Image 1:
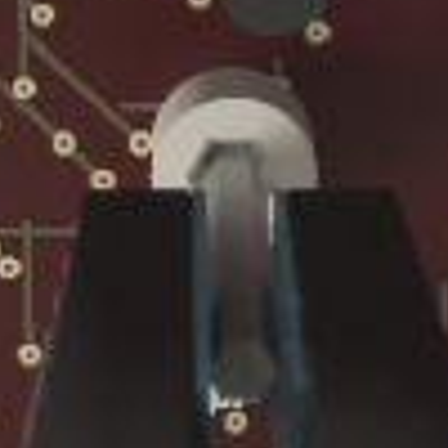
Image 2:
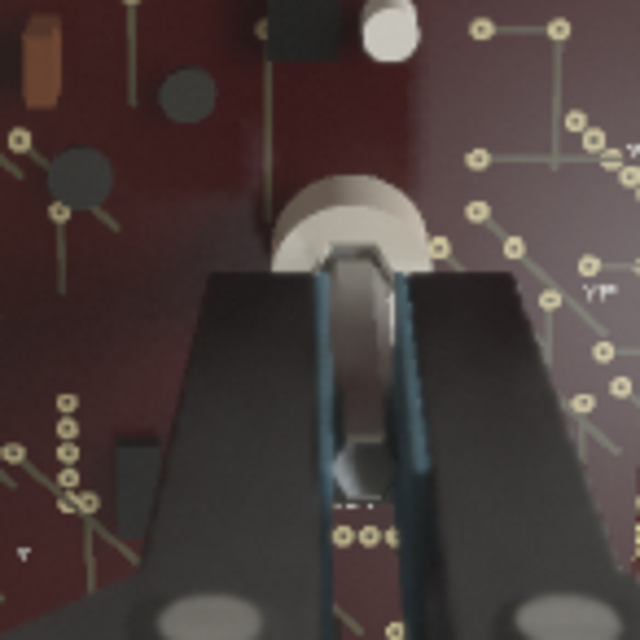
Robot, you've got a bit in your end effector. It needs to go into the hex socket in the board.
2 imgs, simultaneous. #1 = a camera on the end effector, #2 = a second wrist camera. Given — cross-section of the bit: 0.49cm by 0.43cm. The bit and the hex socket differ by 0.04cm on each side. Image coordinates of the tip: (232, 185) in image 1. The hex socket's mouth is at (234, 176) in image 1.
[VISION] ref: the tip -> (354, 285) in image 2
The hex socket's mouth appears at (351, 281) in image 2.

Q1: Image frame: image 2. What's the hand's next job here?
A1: It's lined up and straight, so slide it straight in.
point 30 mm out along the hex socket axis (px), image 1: (245, 357)
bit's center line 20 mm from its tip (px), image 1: (238, 300)
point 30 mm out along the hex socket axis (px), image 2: (361, 461)
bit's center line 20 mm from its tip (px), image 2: (360, 398)
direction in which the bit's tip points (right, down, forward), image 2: [0.00, -0.30, 0.96]
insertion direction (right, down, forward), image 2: [0.00, -0.30, 0.95]
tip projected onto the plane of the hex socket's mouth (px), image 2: (353, 279)
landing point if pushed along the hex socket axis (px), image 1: (231, 178)
